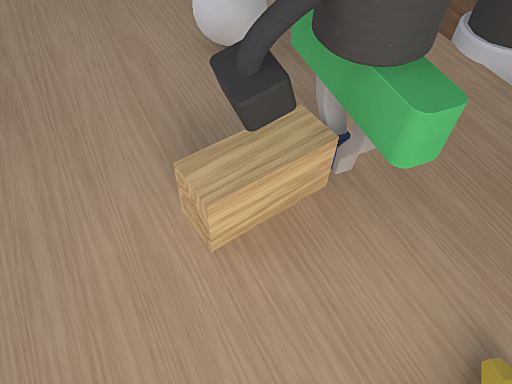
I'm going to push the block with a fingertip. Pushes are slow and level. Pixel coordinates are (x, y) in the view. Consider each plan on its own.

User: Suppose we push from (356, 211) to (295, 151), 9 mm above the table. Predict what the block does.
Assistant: It slides, and turns counterclockwise by about 45° (seen from above).

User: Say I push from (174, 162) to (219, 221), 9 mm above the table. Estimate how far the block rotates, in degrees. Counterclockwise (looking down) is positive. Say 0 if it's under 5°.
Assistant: 46

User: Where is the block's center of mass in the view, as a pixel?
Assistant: (257, 175)
